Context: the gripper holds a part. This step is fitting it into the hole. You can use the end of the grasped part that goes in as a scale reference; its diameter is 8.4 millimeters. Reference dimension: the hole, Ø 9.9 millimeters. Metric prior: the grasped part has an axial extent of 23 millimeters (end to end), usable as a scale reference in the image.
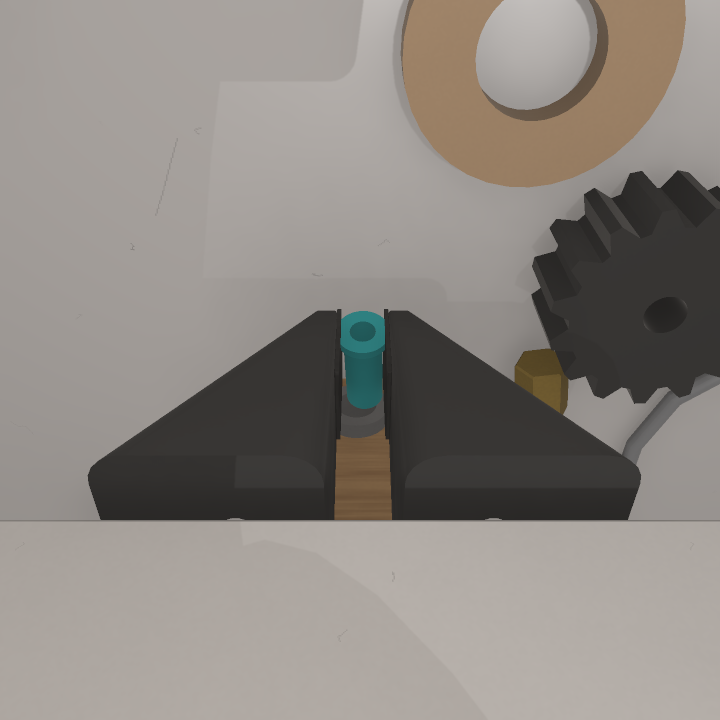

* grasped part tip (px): (364, 393)
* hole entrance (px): (356, 404)
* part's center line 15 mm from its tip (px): (363, 355)
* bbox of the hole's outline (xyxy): [337, 392, 376, 417]
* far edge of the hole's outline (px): (356, 391)
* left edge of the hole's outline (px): (336, 404)
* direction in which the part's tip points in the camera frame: [0.02, 0.60, 0.80]
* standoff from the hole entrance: 8.6 mm
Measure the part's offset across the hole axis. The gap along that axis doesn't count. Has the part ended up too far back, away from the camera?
No
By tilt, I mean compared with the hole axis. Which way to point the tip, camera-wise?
Toward the camera.
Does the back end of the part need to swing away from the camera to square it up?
Yes
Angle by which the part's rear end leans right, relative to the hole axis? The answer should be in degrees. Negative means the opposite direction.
-1
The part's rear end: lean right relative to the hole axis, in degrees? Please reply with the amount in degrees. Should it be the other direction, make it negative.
-1
